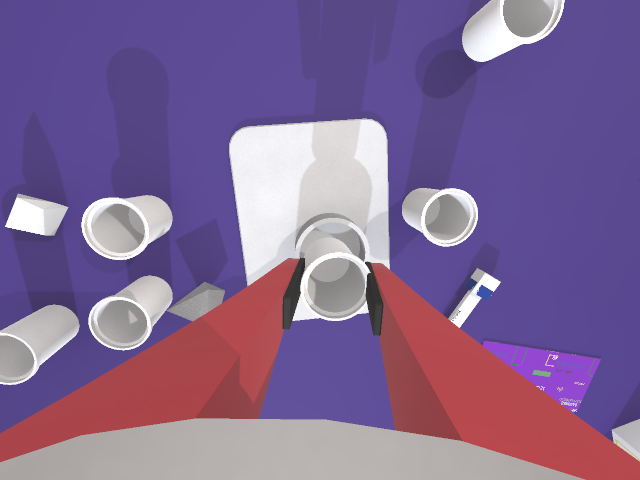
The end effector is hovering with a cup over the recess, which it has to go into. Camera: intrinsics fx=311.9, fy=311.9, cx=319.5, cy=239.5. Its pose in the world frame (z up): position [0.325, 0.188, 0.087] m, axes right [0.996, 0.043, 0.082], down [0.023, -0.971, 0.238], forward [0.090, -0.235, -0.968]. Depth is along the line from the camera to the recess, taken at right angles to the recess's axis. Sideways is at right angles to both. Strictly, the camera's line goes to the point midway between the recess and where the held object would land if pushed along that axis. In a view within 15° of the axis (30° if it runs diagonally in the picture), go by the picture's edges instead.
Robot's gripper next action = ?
It's lined up and straight, so push it straight in.
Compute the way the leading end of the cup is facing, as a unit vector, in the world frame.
[0.00, 0.00, -1.00]
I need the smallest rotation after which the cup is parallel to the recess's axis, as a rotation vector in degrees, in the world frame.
[0, 0, 0]
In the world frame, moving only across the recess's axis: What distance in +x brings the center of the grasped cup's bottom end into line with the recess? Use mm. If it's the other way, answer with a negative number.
4
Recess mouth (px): (332, 254)
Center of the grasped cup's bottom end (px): (327, 260)
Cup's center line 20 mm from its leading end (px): (332, 275)
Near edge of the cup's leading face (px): (319, 239)
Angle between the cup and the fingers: 8°
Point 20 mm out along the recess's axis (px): (338, 267)
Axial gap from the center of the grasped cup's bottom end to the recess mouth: 11 mm
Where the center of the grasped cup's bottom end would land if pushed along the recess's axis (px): (325, 253)
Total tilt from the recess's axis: 0°
